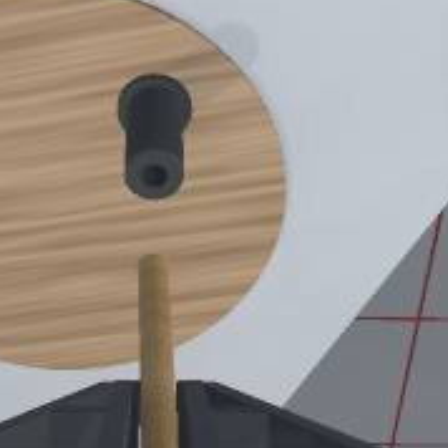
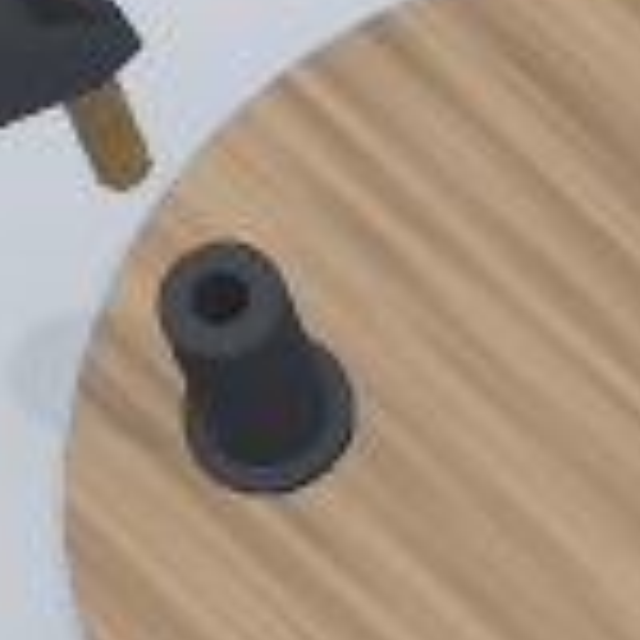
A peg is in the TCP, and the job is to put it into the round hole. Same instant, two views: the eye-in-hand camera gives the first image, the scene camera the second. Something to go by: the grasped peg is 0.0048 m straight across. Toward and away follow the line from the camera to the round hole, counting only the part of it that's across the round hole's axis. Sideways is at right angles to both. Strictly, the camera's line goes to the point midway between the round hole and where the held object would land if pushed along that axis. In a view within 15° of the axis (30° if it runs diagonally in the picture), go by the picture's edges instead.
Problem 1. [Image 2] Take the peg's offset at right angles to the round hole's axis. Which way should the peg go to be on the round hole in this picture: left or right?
right
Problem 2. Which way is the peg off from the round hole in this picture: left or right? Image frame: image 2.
left
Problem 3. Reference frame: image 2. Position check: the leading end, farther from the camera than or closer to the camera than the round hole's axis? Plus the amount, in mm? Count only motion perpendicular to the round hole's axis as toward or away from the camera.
0.7 mm closer
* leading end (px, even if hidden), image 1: [152, 263]
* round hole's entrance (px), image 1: [154, 176]
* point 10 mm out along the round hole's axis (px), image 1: [153, 207]
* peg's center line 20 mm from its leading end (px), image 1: [156, 349]
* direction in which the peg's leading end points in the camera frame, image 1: [-0.03, -0.59, 0.81]
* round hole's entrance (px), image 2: [220, 297]
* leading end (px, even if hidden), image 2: [124, 168]
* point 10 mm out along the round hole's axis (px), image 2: [199, 249]
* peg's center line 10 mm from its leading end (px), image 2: [99, 113]
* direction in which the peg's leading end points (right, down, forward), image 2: [0.05, 0.43, 0.90]
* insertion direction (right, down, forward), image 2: [0.03, 0.41, 0.91]
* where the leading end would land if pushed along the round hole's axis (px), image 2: [189, 318]
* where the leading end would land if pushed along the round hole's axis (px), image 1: [153, 161]
